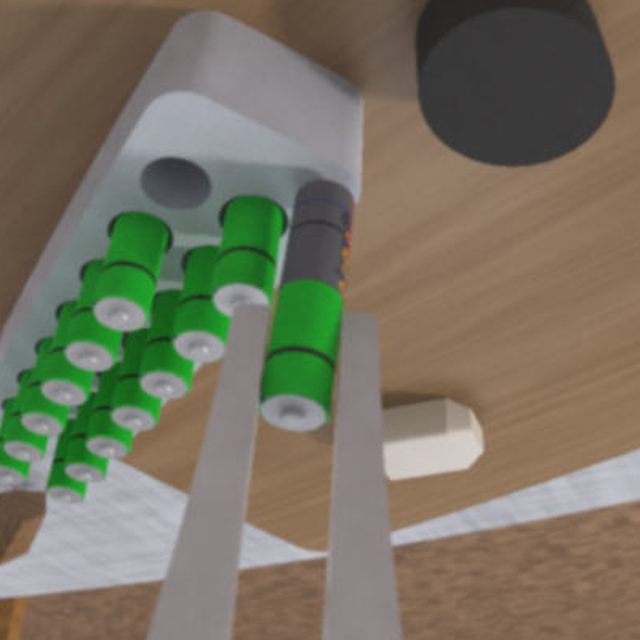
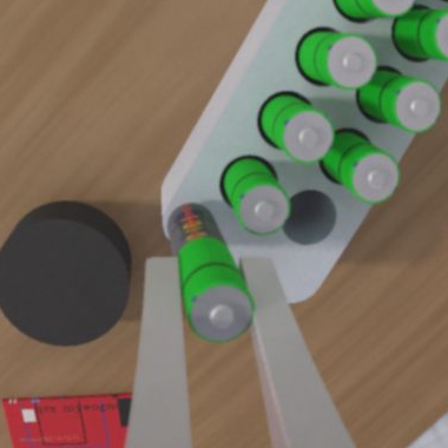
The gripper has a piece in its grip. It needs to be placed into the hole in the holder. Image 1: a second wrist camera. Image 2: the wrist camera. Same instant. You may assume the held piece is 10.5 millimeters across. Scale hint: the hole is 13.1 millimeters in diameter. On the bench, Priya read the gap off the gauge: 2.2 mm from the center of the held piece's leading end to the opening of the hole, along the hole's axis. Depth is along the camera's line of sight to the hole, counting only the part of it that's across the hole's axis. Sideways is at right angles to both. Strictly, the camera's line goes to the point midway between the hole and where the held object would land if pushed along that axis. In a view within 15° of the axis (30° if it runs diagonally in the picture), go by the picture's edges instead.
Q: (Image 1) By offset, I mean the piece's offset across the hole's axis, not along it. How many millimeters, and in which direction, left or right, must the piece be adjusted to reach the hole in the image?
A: 26.5 mm, left
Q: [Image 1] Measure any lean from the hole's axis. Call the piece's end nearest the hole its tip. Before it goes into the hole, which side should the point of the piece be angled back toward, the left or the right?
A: It should be angled back toward the left.
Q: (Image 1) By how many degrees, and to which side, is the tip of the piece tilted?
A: 3° to the right
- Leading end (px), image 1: (325, 200)
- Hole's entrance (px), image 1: (175, 184)
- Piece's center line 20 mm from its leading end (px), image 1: (312, 286)
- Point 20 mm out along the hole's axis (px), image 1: (155, 267)
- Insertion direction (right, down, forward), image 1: [0.08, -0.83, 0.56]
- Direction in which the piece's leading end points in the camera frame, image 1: [0.13, -0.82, 0.55]
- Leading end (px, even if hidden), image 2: (190, 225)
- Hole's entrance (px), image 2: (308, 217)
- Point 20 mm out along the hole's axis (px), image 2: (332, 248)
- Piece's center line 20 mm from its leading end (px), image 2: (202, 258)
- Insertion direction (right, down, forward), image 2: [0.00, -0.25, 0.97]
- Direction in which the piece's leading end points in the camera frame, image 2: [-0.05, -0.25, 0.97]
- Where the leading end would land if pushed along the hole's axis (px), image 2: (190, 222)
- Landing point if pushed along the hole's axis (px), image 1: (325, 191)
